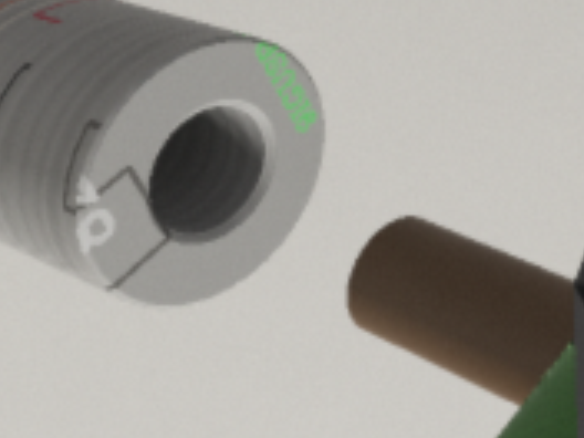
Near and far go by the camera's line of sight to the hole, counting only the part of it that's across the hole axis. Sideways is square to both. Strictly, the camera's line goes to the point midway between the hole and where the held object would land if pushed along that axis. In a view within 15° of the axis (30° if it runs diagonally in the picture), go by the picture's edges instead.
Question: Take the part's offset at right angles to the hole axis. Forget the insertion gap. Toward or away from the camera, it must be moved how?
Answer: Away from the camera

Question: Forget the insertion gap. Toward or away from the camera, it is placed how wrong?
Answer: Too much toward the camera

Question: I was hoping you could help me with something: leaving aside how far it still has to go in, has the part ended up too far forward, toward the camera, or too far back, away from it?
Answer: forward

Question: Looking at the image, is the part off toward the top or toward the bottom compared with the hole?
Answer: It's off toward the bottom of the image.

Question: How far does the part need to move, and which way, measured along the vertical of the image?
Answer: 2.2 mm toward the top

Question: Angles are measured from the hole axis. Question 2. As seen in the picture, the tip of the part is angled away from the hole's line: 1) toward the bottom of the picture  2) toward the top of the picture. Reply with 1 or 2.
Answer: 2
